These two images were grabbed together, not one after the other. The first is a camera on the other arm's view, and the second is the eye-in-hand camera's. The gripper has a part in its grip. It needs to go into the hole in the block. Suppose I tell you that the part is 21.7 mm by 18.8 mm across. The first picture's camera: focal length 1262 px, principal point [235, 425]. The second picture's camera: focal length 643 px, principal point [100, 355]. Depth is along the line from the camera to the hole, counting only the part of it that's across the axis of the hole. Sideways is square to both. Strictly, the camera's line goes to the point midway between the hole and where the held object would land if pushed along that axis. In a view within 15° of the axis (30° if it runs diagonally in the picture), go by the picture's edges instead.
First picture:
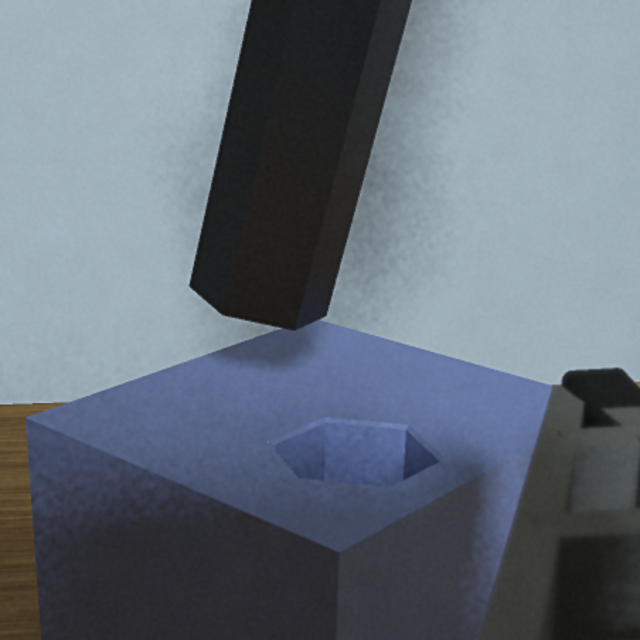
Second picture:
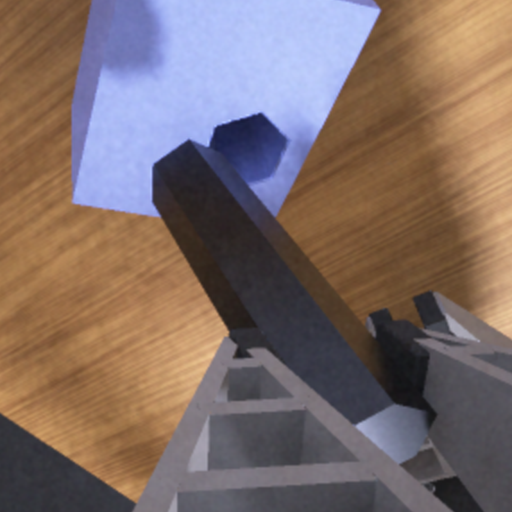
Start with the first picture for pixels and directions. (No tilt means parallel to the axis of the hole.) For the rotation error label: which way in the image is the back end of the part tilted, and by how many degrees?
Right, 13°
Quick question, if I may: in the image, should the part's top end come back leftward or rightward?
It should come back 13° leftward.
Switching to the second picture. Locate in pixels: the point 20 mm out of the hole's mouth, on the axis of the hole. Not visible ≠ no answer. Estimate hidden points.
[257, 193]
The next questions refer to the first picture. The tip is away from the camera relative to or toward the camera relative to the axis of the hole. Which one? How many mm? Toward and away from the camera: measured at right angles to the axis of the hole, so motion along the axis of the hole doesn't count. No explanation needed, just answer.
13.3 mm away
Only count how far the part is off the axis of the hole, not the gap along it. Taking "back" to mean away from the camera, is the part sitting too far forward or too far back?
too far back
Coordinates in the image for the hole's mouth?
[355, 450]
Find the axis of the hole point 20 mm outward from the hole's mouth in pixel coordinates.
[360, 321]
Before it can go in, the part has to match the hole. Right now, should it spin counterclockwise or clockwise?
clockwise
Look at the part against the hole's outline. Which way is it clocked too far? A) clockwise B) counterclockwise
B
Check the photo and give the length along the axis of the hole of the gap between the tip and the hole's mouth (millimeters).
18.7
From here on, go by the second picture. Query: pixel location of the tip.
[186, 177]
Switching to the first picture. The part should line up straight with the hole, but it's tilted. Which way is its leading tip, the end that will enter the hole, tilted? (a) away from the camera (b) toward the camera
a
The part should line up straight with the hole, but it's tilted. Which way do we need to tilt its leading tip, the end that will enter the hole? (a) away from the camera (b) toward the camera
b
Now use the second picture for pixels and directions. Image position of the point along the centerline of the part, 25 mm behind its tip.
[221, 228]
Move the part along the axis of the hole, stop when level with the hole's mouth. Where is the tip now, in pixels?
[178, 140]
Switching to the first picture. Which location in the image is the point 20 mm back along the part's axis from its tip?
[288, 175]
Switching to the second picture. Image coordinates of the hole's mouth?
[244, 153]
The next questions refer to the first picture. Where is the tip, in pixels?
[258, 301]
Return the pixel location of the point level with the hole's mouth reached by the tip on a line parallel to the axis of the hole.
[257, 413]
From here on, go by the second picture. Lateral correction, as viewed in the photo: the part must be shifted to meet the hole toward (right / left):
Right
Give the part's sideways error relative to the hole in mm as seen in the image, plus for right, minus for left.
-16.7 mm
